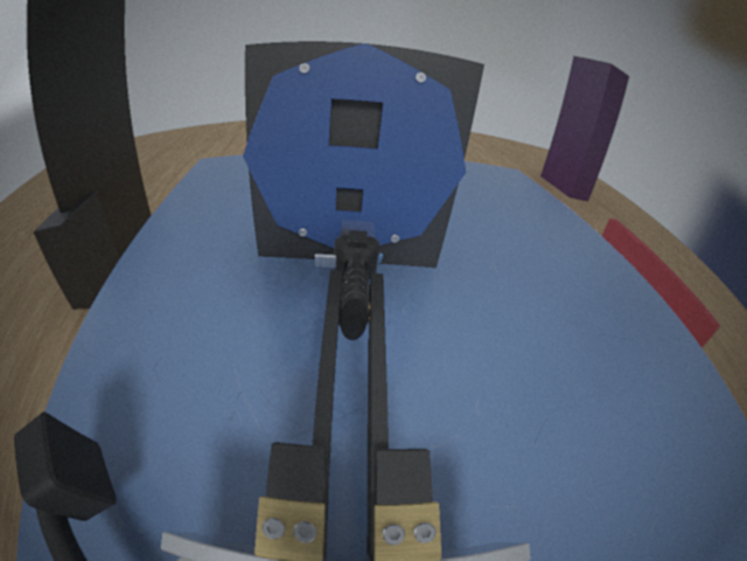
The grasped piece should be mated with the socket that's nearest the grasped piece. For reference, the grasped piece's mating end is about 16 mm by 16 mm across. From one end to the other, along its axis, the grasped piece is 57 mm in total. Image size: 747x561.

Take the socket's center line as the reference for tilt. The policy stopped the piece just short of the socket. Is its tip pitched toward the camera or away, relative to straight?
Its tip is pitched toward the camera.

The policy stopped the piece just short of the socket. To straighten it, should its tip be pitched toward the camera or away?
Its tip should be pitched away from the camera.

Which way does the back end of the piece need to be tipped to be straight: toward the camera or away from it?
The back end needs to be tipped toward the camera.

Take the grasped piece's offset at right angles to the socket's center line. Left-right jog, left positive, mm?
5.8 mm
